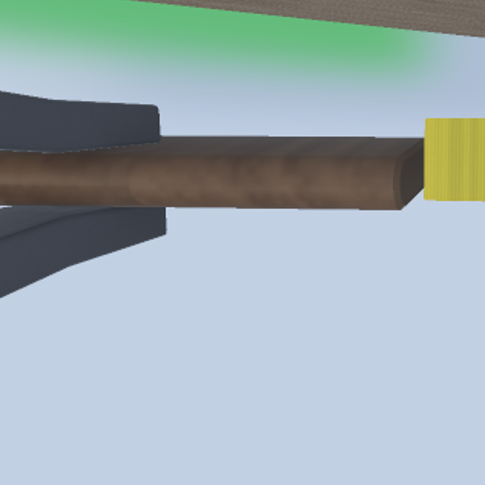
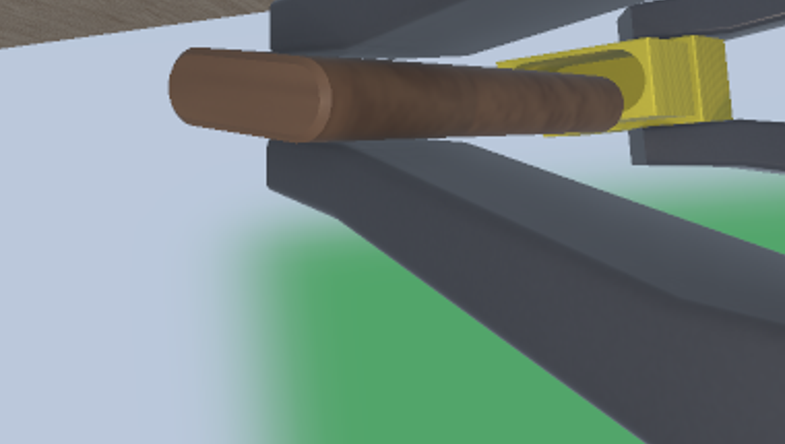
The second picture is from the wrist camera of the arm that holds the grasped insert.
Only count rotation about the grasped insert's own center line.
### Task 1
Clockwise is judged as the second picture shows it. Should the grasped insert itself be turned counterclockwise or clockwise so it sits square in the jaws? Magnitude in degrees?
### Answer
4° counterclockwise
